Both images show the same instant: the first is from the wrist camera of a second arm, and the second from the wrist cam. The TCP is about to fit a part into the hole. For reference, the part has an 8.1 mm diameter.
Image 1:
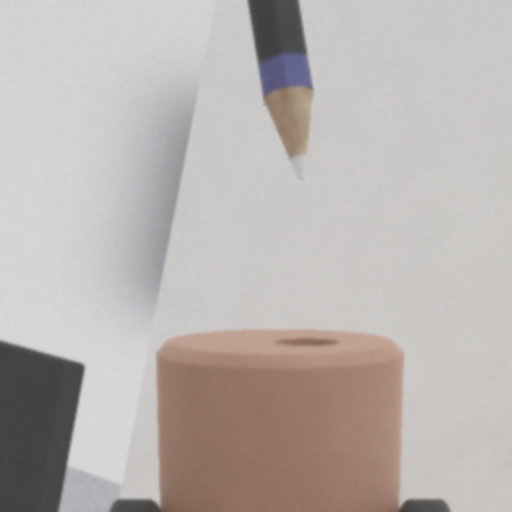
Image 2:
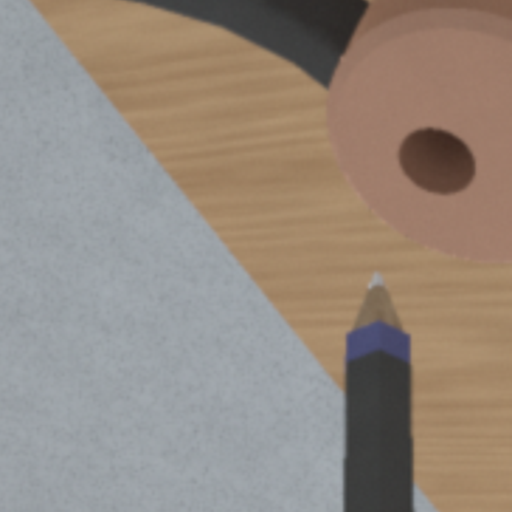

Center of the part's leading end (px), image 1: (301, 179)
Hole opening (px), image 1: (306, 342)
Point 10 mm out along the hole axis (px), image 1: (307, 271)
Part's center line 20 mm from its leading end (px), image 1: (278, 37)
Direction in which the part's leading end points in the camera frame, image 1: [0.16, 0.99, 0.01]
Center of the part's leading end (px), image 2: (377, 275)
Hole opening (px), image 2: (436, 161)
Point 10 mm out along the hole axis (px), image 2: (413, 214)
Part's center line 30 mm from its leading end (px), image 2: (378, 472)
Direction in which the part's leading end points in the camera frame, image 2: [0.02, -0.78, 0.62]
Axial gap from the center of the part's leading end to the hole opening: 23 mm
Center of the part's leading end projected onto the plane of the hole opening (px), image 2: (432, 151)
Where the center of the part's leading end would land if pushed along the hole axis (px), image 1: (300, 343)
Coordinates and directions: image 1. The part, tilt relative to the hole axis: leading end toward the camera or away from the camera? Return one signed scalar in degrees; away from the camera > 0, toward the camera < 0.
-14
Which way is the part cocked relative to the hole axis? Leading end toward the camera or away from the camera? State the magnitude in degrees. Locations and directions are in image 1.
Toward, 14°
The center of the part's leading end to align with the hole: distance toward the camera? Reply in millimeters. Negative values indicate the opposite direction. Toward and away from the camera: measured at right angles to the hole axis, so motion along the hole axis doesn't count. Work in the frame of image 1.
-1
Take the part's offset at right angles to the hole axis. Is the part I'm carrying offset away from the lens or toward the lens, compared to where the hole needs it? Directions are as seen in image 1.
It's offset toward the lens.
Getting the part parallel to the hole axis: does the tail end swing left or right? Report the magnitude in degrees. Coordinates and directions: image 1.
Right, 10°
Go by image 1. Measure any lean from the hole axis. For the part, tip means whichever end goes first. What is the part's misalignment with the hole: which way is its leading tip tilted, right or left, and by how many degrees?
Right, 10 degrees
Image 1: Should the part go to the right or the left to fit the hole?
It should go to the right.
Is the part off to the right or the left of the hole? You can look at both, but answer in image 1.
It's off to the left.
